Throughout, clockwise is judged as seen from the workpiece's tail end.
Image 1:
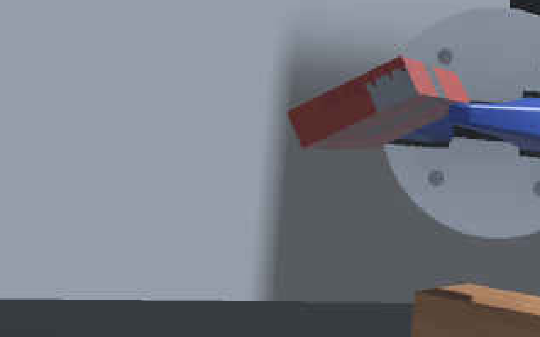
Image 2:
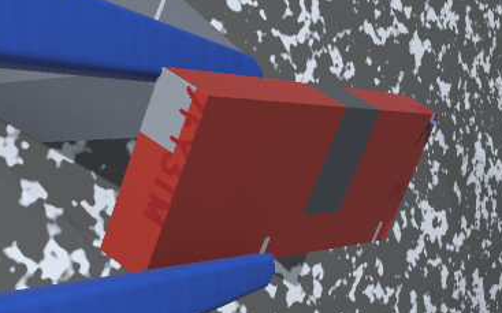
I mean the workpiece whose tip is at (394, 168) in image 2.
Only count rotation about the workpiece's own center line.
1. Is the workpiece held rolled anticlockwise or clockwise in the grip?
Clockwise

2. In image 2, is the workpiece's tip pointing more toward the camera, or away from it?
Away

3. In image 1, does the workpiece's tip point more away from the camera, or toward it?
Toward
